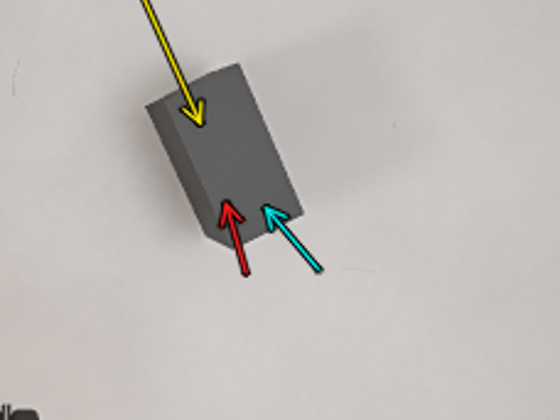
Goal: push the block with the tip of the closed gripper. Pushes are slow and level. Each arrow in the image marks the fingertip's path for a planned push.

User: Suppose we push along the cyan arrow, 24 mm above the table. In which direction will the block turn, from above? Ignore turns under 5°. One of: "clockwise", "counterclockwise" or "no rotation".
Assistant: no rotation
